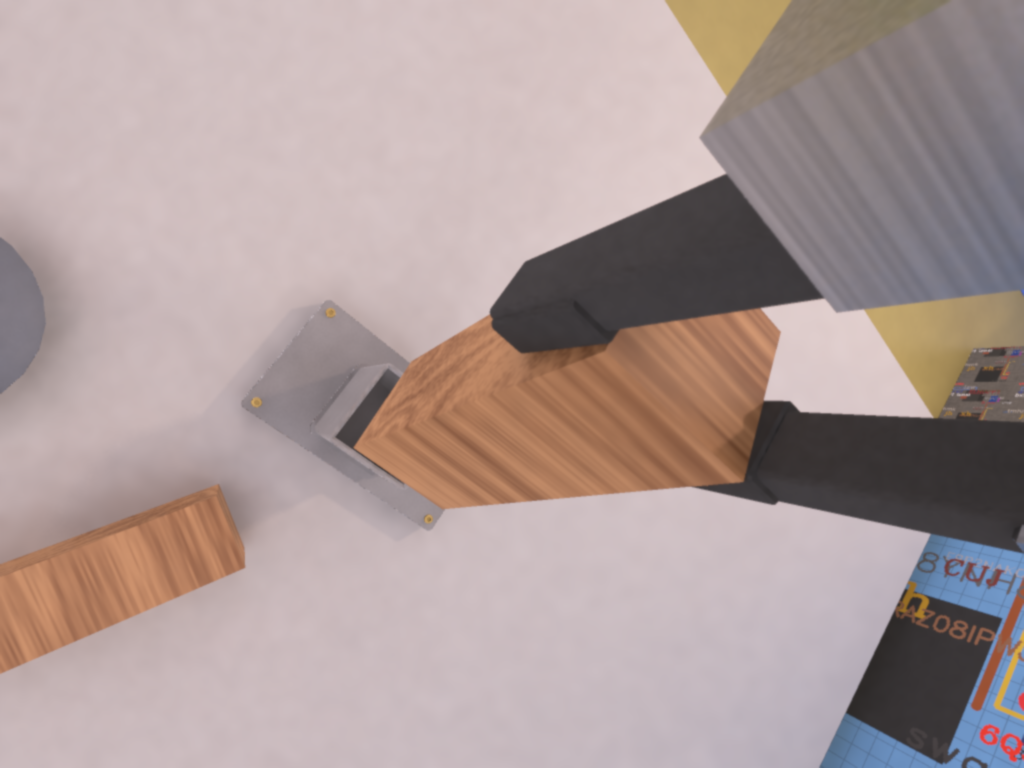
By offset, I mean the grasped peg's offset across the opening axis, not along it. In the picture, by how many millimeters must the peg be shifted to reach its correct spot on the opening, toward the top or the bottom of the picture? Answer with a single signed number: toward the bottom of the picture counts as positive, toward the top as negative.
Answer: +2.1 mm
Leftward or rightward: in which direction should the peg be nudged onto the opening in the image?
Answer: Rightward
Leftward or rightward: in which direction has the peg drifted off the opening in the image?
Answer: Leftward
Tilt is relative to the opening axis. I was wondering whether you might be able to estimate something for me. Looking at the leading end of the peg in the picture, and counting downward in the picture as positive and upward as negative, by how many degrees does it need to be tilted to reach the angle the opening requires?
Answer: -12°
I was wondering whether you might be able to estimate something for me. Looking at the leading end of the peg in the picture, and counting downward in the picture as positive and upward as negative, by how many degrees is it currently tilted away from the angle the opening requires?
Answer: +12°
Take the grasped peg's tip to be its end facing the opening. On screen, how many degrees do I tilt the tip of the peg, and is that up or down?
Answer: 12°, up
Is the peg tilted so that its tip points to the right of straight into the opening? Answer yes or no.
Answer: no
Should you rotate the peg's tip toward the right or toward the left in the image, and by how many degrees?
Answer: Toward the right, 9°
